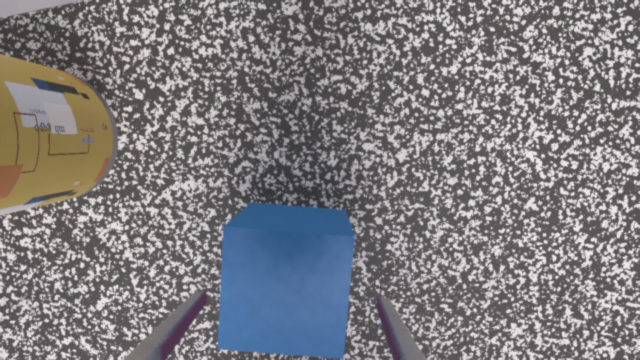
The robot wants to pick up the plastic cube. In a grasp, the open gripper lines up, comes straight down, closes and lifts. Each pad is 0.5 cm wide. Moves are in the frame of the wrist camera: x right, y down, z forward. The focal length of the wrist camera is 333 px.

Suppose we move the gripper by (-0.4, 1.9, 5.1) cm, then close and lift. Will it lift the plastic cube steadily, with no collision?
Yes.
